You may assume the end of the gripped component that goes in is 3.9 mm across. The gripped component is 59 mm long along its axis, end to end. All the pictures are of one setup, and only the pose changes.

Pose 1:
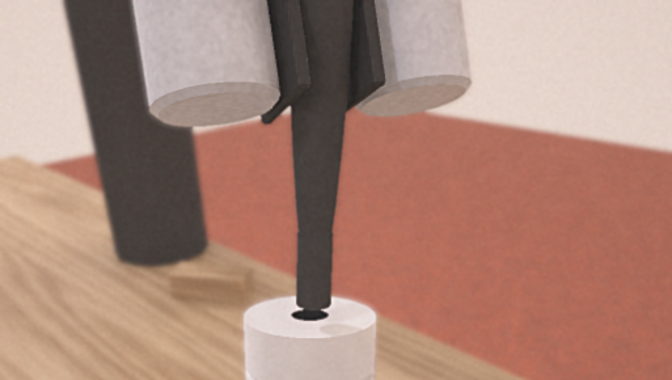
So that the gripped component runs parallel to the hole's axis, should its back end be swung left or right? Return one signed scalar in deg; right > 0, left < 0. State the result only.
-1
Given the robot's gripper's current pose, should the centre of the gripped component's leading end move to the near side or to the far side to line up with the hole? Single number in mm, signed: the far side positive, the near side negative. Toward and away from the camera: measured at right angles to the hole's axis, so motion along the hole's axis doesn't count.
3
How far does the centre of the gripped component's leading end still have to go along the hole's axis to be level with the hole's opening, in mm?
2 mm

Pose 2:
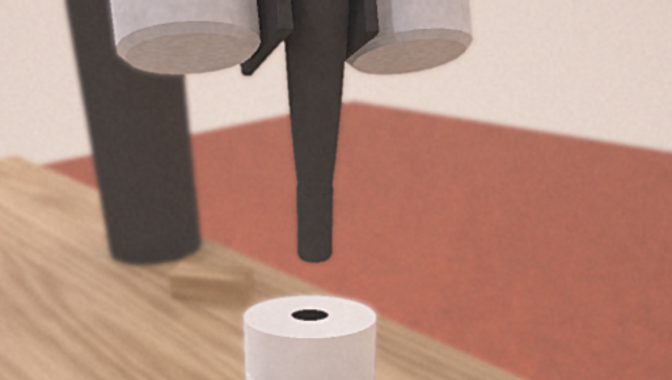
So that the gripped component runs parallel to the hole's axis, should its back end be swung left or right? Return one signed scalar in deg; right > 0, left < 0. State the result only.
0
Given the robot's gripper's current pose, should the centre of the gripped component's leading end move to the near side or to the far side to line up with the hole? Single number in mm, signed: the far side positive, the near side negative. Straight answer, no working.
1
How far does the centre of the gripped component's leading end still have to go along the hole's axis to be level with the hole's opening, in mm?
7 mm

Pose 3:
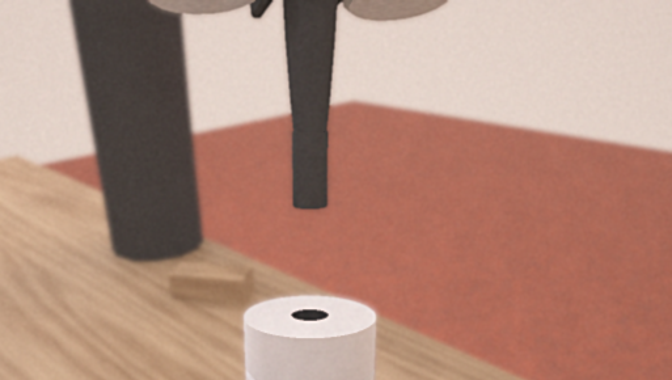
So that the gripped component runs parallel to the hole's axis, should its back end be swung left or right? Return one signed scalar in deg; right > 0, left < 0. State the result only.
0
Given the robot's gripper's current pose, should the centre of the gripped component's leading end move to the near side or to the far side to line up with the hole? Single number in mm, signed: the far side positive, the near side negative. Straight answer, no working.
0
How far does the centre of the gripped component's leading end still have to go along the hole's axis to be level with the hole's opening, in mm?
12 mm

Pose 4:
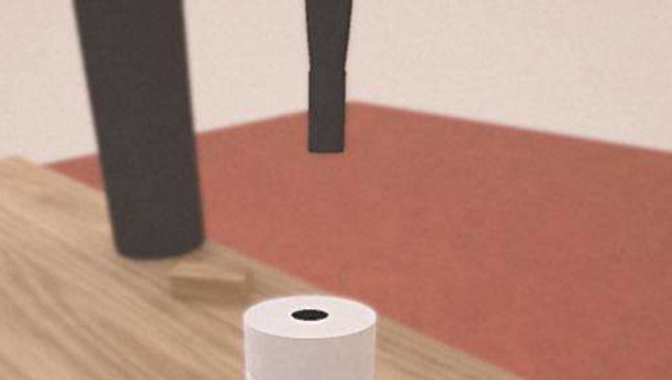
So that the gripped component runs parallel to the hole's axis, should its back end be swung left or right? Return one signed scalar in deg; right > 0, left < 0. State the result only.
-1
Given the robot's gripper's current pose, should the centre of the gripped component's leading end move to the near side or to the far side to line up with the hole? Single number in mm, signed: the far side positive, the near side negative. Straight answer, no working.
1
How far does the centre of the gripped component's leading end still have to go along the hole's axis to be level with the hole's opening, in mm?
18 mm

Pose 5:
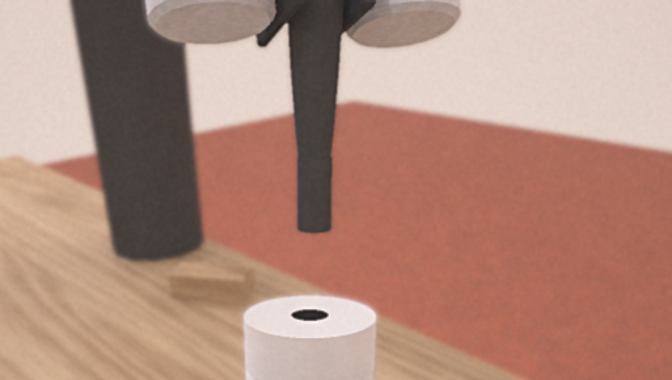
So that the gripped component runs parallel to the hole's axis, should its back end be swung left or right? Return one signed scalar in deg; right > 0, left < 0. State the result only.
0
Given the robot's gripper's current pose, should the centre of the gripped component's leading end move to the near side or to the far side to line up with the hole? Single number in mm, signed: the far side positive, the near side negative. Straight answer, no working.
-1
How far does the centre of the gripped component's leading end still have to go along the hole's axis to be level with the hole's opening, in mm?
10 mm
